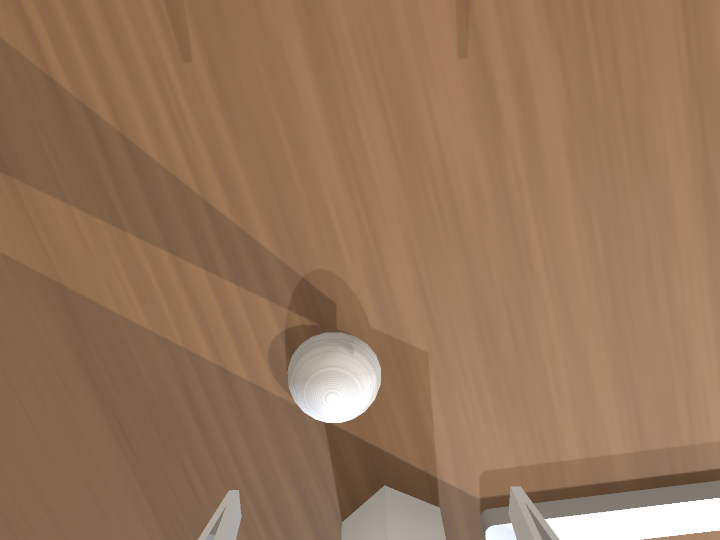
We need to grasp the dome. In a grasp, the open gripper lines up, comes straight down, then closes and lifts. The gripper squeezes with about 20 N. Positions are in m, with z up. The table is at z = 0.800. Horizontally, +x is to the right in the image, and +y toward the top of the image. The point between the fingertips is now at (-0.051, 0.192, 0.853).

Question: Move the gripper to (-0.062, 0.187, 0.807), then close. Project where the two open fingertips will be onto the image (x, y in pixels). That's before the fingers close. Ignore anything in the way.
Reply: (234, 422) and (441, 419)

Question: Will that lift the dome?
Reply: No.

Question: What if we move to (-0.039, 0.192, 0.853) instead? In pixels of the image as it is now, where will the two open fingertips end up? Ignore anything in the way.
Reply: (282, 503) and (552, 499)

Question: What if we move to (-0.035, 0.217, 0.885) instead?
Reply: (275, 510) and (636, 505)
